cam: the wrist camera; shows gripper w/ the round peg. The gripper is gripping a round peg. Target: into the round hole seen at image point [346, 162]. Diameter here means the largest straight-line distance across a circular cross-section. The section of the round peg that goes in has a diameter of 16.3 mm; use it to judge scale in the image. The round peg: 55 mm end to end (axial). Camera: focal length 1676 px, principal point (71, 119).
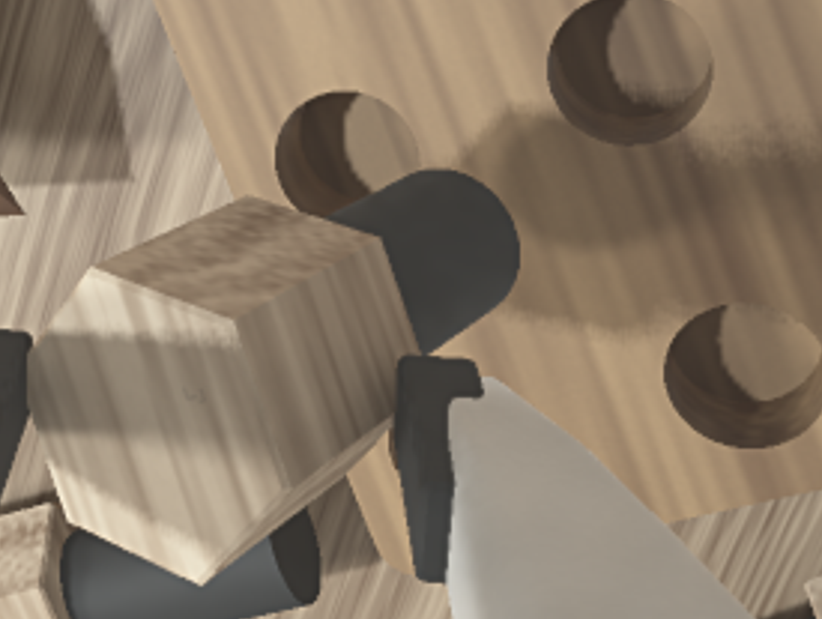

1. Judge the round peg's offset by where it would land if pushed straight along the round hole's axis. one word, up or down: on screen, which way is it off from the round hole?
down
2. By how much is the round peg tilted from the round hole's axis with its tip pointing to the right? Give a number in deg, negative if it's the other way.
16.7
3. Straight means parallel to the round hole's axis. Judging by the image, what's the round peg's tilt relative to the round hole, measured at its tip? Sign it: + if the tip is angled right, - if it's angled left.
16.7°
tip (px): (445, 244)
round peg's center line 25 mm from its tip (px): (328, 315)
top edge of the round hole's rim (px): (349, 90)
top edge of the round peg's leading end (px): (449, 169)
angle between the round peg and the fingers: 30.4°
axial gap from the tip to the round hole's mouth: 14 mm
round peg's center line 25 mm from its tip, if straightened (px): (405, 328)
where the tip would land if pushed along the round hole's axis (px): (464, 206)
